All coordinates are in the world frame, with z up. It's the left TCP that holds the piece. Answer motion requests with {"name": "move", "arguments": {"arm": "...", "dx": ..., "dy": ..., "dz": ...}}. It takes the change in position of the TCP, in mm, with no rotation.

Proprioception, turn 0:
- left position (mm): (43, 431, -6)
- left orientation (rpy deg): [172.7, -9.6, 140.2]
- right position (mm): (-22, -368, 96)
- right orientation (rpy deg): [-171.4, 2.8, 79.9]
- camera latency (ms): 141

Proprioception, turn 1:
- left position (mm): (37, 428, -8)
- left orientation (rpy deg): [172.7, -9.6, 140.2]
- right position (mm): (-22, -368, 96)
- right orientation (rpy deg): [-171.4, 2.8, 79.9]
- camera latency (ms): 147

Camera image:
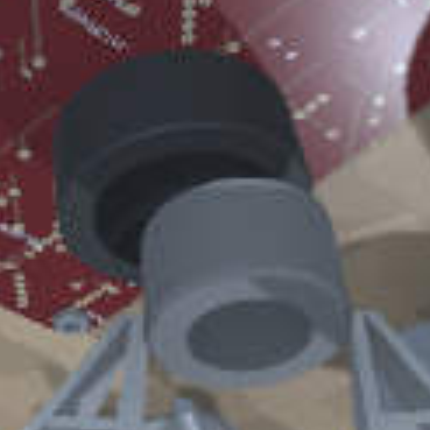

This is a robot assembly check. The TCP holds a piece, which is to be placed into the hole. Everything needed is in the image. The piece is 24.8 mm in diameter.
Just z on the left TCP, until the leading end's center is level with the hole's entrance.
{"name": "move", "arguments": {"arm": "left", "dx": 0, "dy": 0, "dz": -7}}
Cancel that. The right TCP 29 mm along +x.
{"name": "move", "arguments": {"arm": "right", "dx": 29, "dy": 0, "dz": 0}}
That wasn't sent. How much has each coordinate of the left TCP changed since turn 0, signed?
(-6, -3, -2)
